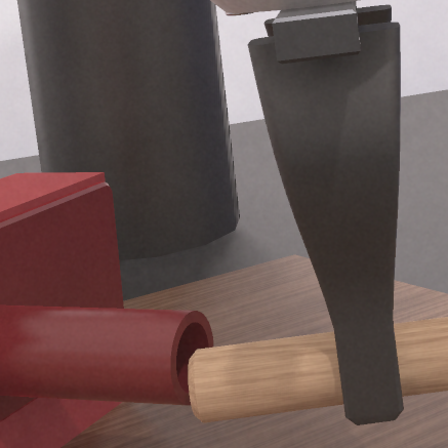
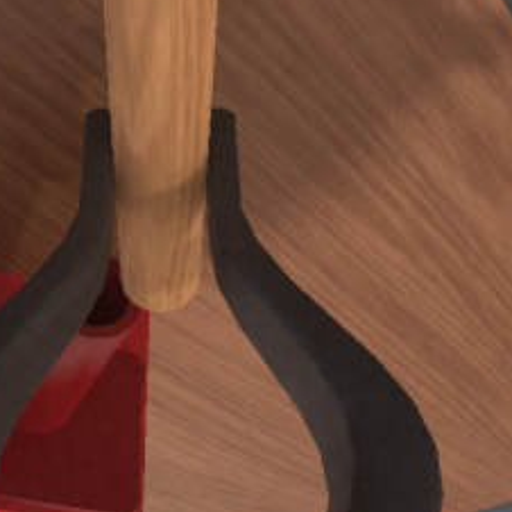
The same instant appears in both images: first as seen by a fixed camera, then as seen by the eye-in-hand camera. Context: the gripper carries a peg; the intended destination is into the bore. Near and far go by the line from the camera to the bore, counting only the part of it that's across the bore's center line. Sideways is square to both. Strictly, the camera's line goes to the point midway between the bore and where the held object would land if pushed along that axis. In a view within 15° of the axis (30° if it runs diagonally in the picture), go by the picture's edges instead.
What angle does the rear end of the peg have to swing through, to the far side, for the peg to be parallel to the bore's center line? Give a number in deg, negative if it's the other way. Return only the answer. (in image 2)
+11
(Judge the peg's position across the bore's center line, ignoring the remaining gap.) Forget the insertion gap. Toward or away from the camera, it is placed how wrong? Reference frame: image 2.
Too far away from the camera
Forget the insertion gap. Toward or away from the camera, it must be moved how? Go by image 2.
Toward the camera
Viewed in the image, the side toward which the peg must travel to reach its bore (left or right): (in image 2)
Left
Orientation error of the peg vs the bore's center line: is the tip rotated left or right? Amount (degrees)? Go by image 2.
right, 17°
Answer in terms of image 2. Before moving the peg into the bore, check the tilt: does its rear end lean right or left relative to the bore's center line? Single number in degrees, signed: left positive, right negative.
+17
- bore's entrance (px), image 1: (193, 357)
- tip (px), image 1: (193, 386)
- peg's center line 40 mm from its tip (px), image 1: (412, 358)
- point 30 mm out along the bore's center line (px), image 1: (340, 363)
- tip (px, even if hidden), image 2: (160, 281)
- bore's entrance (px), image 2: (92, 292)
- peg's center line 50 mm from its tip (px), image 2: (160, 75)
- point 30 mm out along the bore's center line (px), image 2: (151, 188)
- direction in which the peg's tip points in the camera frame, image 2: [0.00, 0.69, 0.72]
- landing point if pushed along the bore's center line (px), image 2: (150, 297)
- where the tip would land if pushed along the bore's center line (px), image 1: (167, 385)
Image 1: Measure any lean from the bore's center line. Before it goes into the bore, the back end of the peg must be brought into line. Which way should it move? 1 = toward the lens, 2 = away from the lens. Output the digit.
1
